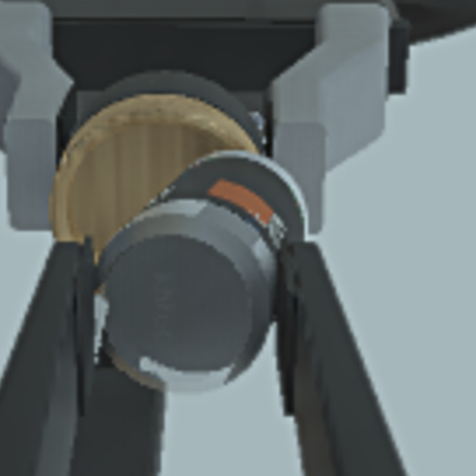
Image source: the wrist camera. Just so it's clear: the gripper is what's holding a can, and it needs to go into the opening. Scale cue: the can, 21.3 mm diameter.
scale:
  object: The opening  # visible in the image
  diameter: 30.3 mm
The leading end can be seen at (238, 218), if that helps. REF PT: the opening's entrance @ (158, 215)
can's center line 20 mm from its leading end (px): (215, 251)
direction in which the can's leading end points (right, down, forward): [0.19, -0.15, 0.97]
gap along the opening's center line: 0.0123 m
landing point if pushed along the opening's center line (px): (237, 188)
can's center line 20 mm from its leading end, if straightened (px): (238, 276)
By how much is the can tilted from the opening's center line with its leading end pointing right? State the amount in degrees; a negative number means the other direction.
+9.7
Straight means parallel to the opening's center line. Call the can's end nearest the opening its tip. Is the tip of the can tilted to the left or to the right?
The tip is tilted to the right.
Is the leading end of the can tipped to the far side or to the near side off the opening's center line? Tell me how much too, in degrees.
9.2° to the far side
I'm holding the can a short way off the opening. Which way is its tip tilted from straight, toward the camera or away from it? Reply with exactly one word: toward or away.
away
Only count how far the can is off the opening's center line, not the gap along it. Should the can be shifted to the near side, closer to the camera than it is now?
No
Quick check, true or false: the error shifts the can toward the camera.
True
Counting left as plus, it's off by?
-12.2 mm
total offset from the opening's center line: 0.0135 m
